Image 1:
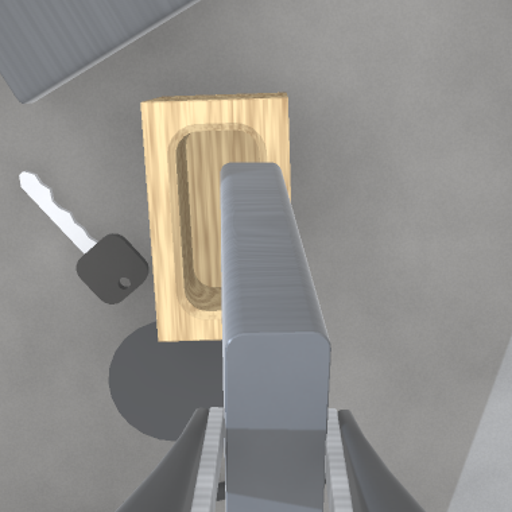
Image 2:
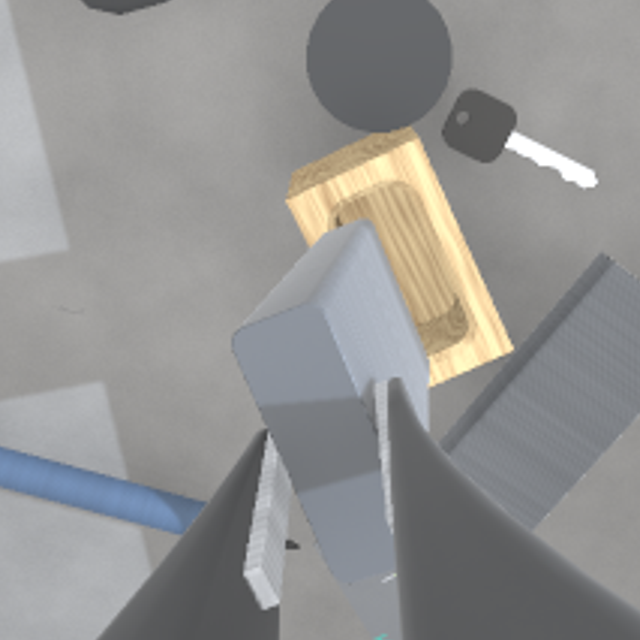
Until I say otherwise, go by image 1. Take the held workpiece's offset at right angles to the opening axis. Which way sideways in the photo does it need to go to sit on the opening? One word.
left
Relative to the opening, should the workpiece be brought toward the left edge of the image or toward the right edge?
It should be brought toward the left edge.
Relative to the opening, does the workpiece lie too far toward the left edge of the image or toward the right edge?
It lies too far toward the right edge.
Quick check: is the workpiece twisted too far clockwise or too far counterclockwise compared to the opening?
clockwise
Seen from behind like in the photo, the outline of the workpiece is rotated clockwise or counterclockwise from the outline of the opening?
clockwise
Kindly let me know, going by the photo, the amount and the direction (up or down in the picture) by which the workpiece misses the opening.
Down, 2.0 mm
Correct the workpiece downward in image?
No
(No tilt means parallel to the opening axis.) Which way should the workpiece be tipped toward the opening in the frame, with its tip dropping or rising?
dropping
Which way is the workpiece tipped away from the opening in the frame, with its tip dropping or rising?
rising
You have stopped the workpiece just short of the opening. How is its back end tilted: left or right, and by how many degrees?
Right, 4°
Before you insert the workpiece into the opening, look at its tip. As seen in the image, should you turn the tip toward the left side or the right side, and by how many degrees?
The right side, 4 degrees
